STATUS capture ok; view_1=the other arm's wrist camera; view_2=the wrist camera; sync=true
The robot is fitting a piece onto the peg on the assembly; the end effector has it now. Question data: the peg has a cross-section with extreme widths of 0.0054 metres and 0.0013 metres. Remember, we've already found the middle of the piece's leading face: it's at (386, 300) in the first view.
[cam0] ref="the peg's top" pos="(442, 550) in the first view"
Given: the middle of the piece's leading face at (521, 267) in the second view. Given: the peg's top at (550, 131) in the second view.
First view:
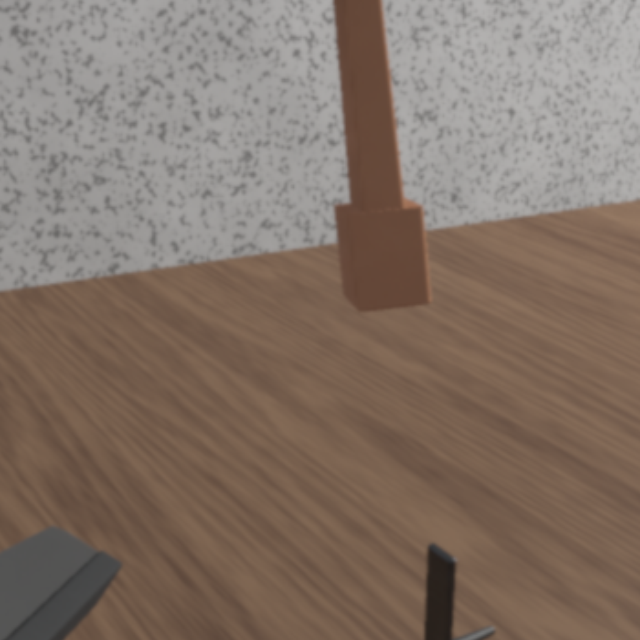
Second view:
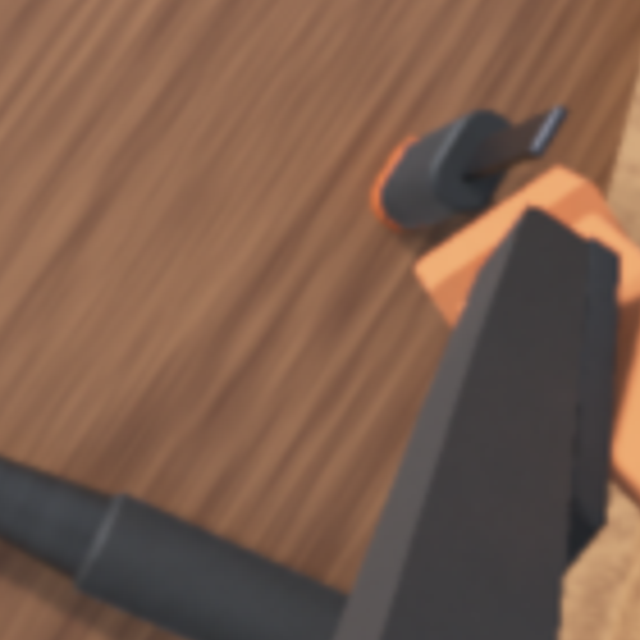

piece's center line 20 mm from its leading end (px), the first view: (370, 143)
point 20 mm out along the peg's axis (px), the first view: (448, 413)
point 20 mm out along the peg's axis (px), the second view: (608, 108)
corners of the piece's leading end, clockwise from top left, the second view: (411, 266), (560, 163), (628, 267), (480, 372)
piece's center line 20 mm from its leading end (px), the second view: (565, 307)
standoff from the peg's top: 29.8 mm
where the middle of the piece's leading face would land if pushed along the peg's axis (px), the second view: (445, 277)
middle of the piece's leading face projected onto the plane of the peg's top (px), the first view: (382, 499)
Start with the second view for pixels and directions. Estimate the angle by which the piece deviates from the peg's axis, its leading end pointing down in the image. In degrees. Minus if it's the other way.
-9.5
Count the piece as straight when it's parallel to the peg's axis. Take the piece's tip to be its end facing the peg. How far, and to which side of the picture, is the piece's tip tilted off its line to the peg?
4.5° to the right
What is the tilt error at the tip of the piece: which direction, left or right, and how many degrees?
Right, 4.5°
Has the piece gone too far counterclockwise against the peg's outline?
No
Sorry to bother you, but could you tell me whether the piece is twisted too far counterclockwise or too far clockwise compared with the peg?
Clockwise
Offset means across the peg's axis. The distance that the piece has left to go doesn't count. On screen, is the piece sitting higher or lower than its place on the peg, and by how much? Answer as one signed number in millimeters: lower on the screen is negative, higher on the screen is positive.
-13.6 mm
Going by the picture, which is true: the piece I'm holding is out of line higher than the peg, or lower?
lower
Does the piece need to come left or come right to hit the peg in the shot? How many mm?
Right, 9.8 mm
